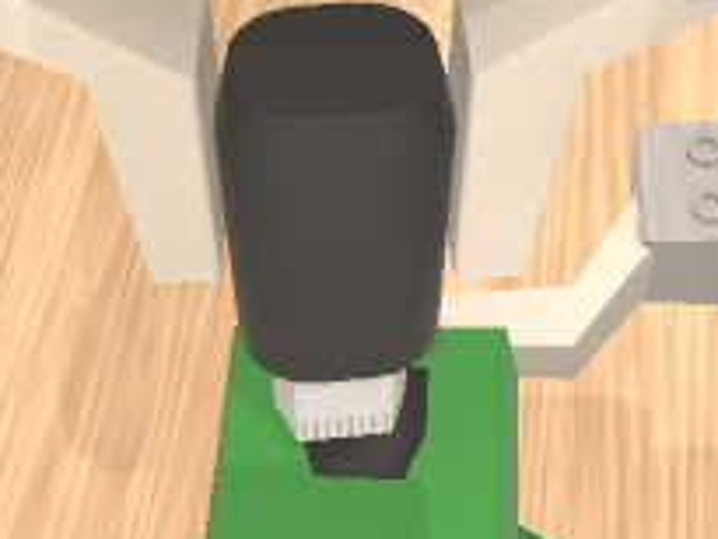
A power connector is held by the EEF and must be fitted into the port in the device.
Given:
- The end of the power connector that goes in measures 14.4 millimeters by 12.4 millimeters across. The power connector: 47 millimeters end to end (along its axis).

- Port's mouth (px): (362, 420)
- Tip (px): (338, 388)
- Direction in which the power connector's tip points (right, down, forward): [0.02, 0.72, 0.69]
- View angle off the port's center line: 19 degrees
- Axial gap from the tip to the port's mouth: 8.5 mm
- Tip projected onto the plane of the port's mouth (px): (355, 410)

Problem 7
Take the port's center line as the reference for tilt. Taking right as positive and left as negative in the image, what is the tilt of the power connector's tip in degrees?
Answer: -12°

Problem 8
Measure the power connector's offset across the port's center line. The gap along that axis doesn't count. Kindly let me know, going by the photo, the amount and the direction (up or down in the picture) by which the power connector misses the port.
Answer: Up, 1.3 mm

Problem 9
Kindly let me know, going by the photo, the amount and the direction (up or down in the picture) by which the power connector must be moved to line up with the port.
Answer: Down, 1.3 mm

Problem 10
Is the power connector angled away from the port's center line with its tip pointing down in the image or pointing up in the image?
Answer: Down

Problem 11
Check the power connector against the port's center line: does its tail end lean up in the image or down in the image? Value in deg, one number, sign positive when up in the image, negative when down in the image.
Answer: +16

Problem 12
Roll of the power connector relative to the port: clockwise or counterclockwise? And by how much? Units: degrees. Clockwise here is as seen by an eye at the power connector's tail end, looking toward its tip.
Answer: Counterclockwise, 13 degrees

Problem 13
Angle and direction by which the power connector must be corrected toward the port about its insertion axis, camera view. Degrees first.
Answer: 13° clockwise
